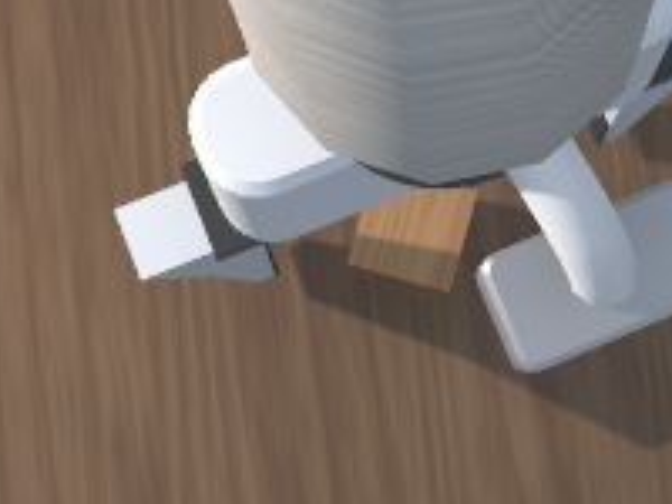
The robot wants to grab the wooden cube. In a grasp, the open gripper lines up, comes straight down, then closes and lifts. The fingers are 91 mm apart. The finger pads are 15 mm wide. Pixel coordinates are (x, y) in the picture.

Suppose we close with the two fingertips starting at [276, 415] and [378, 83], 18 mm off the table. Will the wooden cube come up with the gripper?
No
